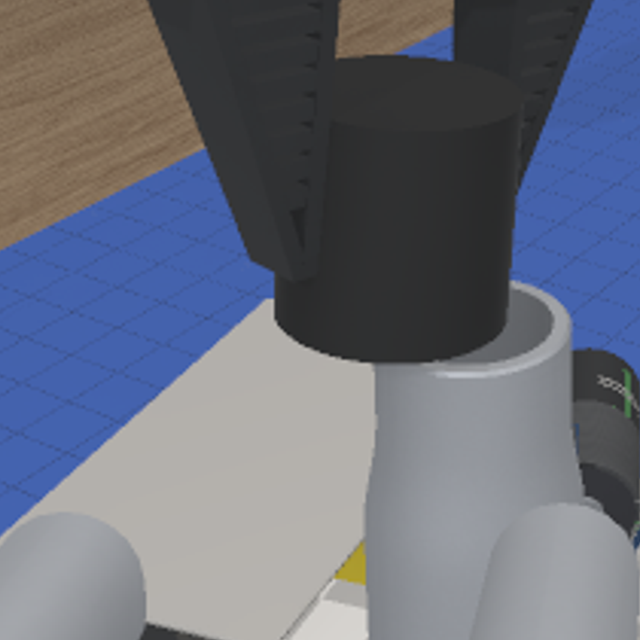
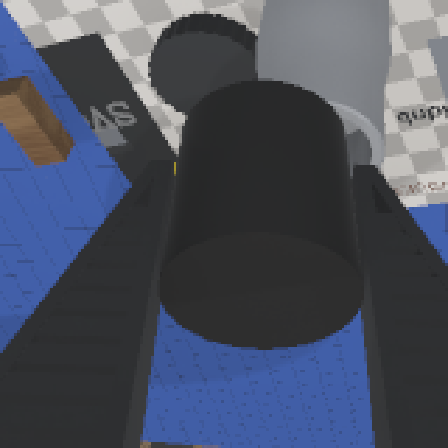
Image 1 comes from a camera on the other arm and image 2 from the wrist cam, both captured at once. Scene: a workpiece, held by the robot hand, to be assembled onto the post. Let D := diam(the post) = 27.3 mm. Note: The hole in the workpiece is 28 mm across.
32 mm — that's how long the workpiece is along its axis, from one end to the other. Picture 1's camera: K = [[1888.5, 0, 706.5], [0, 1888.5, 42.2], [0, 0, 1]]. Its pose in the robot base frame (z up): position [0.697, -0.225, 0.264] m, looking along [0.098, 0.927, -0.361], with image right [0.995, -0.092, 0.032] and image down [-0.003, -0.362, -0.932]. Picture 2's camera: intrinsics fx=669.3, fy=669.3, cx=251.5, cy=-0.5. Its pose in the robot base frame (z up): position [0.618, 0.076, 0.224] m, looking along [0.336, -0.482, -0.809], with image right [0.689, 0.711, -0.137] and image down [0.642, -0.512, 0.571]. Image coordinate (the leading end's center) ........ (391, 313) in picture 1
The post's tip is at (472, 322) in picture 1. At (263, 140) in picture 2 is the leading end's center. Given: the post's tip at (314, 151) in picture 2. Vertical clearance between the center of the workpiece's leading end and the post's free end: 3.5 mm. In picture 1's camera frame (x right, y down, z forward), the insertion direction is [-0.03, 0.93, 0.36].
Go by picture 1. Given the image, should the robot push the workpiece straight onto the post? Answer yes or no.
No. Swing the workpiece's back end 5 deg left and 4 deg to the near side, pivoting on its leading end. Shift the workpiece 10.9 mm right and 2.7 mm to the far side. Then guide it straight on.
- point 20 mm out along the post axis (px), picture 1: (470, 191)
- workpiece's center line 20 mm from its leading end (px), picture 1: (399, 174)
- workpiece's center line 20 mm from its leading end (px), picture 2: (261, 230)
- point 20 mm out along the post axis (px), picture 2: (307, 238)
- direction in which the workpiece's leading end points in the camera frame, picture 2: [0.03, -0.58, 0.82]
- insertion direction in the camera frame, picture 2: [0.14, -0.57, 0.81]
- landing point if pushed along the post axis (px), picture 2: (265, 127)
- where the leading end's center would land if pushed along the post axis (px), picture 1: (392, 336)

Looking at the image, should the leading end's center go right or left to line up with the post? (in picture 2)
right
